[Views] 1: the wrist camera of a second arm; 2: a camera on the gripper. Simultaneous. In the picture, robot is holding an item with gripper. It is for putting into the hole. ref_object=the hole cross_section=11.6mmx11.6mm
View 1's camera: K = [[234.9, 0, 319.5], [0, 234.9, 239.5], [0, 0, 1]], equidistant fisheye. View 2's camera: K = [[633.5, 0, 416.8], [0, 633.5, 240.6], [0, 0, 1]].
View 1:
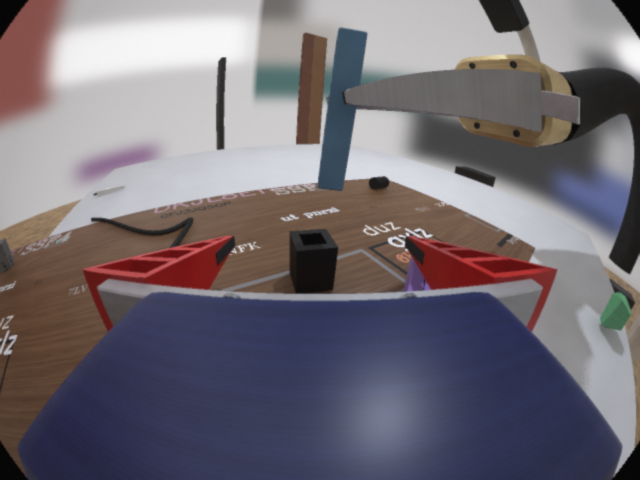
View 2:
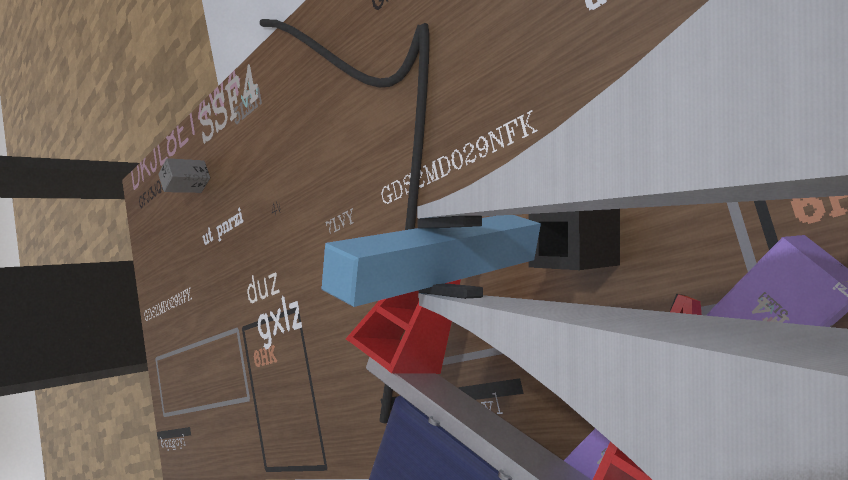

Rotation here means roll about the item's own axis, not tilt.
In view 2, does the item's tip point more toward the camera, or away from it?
Away

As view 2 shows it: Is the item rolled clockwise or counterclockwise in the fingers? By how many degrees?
17° clockwise
